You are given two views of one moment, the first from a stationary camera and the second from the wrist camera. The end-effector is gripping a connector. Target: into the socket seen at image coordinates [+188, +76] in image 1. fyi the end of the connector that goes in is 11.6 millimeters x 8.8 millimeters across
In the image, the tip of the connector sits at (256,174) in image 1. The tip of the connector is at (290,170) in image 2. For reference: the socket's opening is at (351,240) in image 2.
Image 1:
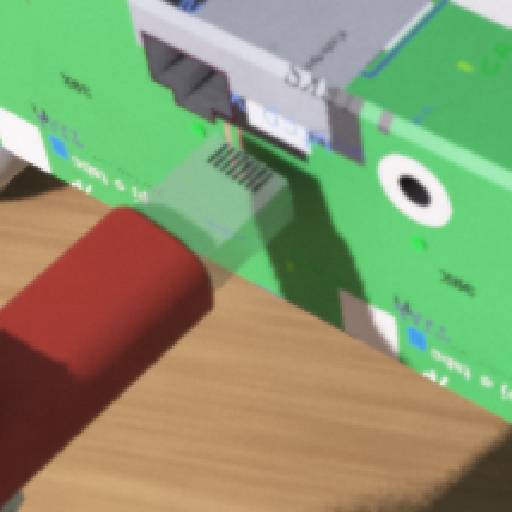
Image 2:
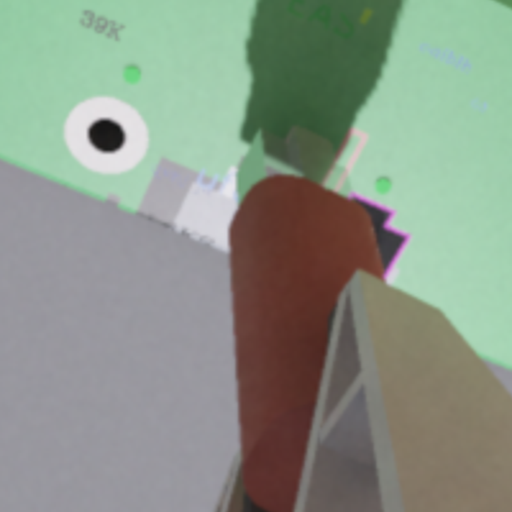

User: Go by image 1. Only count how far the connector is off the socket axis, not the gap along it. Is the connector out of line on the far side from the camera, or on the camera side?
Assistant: On the camera side, 1.2 mm.
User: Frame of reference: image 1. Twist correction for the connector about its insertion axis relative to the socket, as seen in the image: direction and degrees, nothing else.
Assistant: counterclockwise 3.2°
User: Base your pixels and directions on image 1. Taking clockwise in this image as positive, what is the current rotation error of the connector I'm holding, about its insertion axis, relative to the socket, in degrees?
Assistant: +3.2°
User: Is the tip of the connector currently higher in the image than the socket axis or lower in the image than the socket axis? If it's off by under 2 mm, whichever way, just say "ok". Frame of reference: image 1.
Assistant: lower
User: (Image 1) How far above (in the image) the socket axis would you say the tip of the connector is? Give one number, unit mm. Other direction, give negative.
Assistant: -13.4
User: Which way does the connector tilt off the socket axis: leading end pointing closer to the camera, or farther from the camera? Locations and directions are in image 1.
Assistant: closer
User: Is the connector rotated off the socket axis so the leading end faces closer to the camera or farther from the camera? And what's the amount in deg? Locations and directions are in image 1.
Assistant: closer, 5.0°
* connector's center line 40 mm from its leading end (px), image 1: (9,400)
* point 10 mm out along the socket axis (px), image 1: (132,128)
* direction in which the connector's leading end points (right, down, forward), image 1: [0.63, -0.67, 0.39]
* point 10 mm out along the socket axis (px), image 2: (352,281)
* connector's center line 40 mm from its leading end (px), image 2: (320,360)
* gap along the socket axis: 3.1 mm
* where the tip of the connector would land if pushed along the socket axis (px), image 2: (291,158)
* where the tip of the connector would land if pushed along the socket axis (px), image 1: (272,157)
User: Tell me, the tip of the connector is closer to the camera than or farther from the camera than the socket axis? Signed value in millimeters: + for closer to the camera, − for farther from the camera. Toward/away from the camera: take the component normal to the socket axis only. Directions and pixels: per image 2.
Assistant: +11.2
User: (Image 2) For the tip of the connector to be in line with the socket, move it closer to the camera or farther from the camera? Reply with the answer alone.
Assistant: farther
